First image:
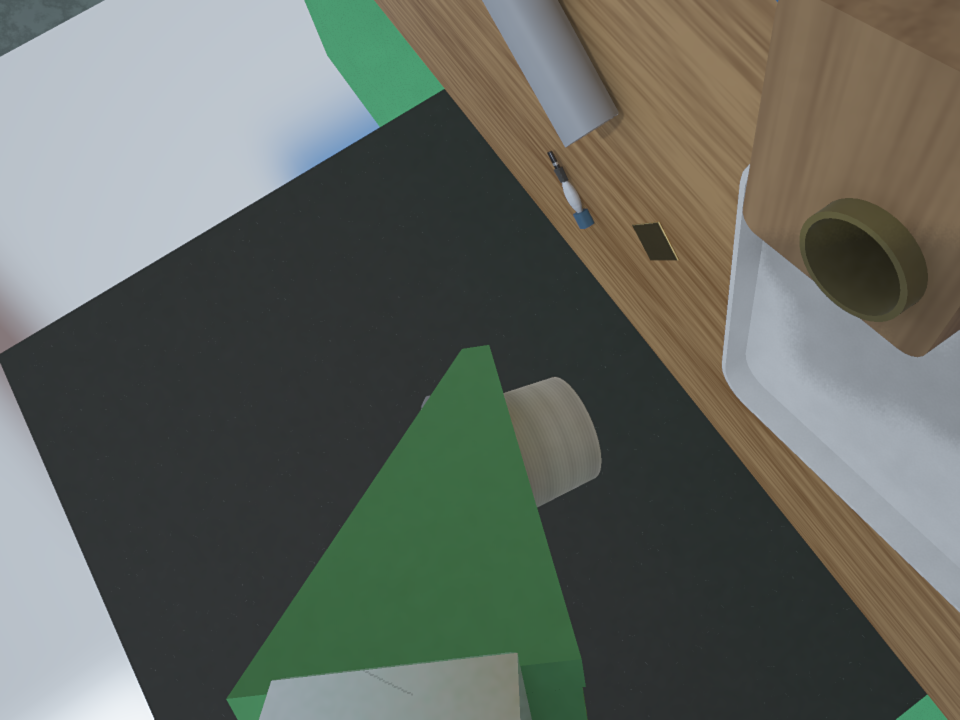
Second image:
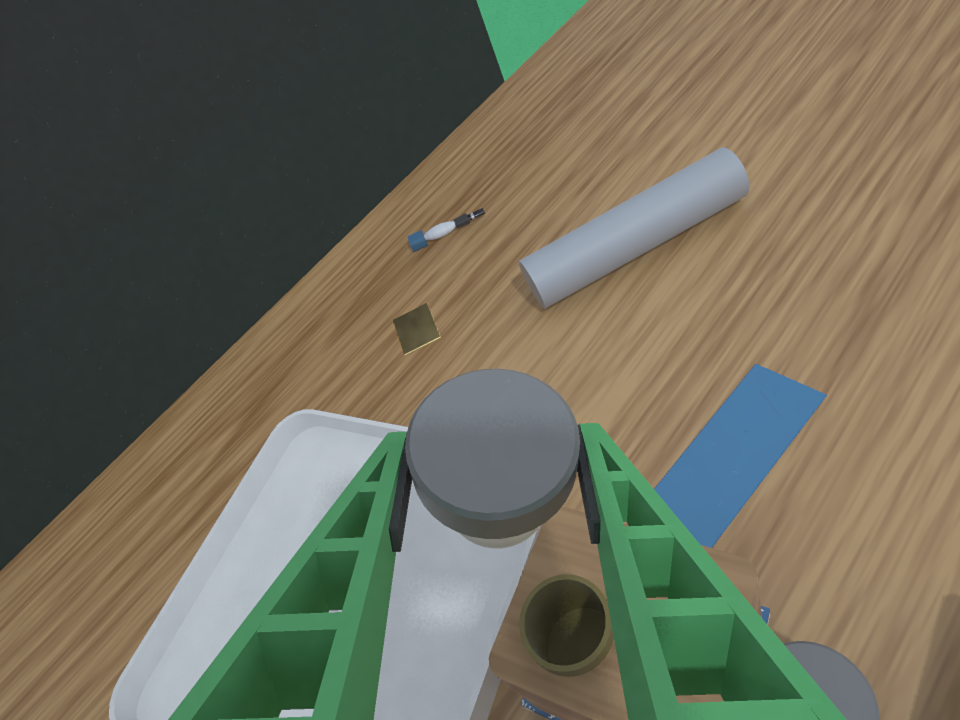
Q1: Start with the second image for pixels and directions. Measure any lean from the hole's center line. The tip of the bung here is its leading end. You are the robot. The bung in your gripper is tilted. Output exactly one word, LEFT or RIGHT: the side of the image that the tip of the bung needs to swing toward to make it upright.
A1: RIGHT
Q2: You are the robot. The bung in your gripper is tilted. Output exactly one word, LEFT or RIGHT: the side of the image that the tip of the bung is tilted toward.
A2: LEFT
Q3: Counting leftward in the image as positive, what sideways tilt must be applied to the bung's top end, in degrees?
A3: 17°
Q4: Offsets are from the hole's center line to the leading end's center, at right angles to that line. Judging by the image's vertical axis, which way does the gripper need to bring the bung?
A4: Down
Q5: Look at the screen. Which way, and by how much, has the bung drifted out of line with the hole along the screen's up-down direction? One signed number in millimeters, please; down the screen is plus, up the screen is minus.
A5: -4.5 mm
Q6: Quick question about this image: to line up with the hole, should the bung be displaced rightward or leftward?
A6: It should be displaced leftward.
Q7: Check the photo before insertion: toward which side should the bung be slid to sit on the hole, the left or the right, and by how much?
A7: The left, 3.1 mm
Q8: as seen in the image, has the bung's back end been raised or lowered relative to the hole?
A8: it's been lowered.
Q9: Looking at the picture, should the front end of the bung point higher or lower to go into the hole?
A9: lower
